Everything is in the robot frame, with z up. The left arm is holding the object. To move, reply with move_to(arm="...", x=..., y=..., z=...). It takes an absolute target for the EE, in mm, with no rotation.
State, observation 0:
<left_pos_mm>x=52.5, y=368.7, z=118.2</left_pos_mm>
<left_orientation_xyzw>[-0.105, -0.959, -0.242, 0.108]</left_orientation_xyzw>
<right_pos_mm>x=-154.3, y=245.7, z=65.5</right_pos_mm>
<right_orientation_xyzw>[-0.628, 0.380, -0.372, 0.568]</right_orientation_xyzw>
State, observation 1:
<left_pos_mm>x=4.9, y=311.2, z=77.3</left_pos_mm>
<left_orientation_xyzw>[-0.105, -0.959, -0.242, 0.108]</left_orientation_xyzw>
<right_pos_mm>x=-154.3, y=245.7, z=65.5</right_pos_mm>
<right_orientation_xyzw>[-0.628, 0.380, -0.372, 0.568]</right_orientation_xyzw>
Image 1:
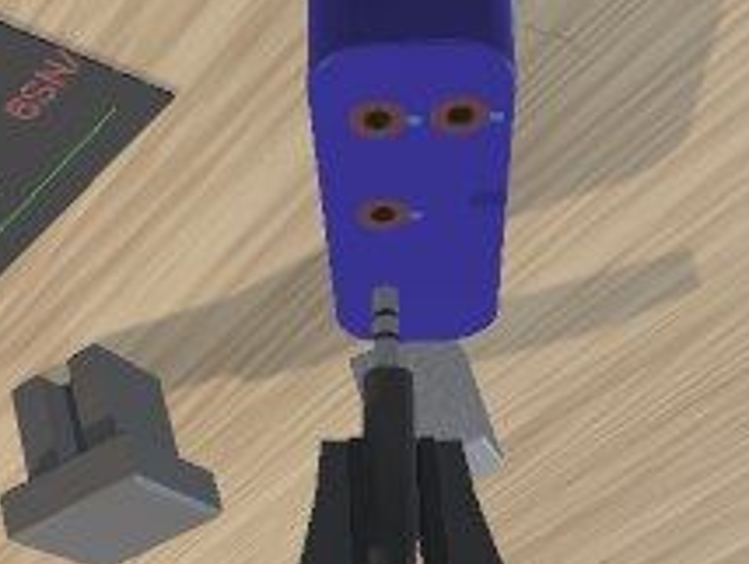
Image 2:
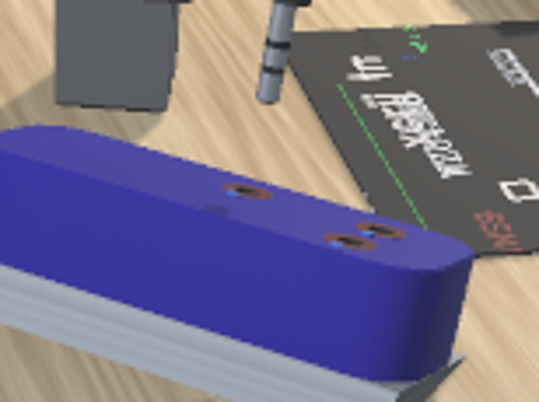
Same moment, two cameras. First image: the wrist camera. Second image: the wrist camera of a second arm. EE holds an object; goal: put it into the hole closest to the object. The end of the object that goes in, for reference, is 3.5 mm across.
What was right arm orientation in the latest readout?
[-0.628, 0.380, -0.372, 0.568]
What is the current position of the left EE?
x=4.9, y=311.2, z=77.3
